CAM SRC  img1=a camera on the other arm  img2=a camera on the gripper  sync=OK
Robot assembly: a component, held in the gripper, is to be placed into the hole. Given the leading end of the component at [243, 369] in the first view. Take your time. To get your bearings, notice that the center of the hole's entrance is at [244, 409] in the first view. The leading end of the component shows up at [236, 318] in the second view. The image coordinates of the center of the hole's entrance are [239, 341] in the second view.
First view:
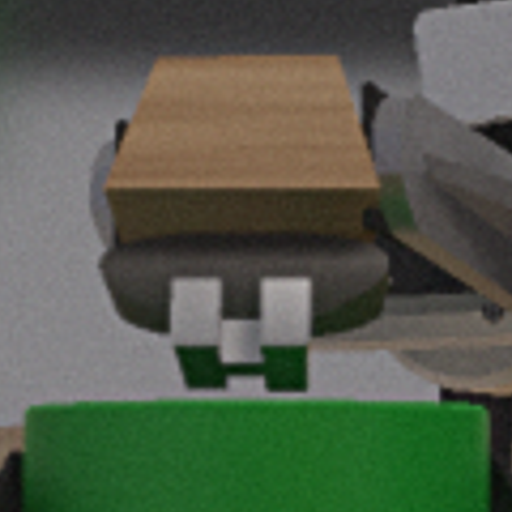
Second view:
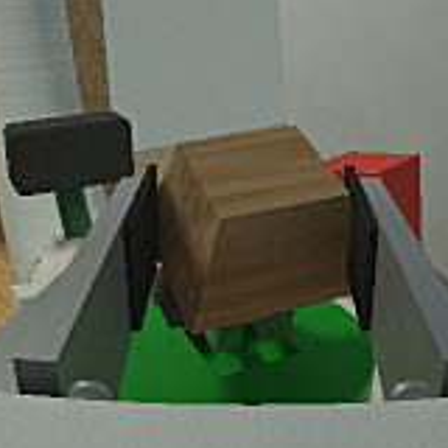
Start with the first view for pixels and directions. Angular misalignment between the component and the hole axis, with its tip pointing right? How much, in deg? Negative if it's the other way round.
-1
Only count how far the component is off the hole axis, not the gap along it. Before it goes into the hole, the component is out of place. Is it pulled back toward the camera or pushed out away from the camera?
Pulled back
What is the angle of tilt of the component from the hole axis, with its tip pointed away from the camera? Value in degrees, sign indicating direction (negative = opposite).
-17
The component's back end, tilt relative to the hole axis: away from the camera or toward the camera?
away
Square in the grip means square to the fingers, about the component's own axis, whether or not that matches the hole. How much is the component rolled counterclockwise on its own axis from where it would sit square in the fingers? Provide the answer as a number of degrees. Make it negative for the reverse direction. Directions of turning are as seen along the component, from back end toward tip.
23
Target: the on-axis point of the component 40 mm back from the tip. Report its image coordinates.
[250, 131]
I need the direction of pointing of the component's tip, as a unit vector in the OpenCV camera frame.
[-0.02, 0.92, -0.39]
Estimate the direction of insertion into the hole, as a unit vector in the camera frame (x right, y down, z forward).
[0.00, 0.99, -0.10]
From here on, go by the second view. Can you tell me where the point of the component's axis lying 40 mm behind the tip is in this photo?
[258, 190]
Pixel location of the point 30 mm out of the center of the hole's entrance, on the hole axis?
[240, 231]
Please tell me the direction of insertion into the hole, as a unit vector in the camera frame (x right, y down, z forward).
[-0.01, 0.97, 0.25]
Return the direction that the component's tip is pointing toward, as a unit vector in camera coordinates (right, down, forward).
[-0.12, 0.86, 0.50]
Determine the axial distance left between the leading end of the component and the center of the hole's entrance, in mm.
5.6 mm
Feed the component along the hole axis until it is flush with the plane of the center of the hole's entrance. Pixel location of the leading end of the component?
[236, 336]
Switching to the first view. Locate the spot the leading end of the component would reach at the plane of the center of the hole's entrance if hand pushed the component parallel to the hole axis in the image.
[243, 408]
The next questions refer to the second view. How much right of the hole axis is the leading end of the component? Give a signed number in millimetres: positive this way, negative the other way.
-0.7
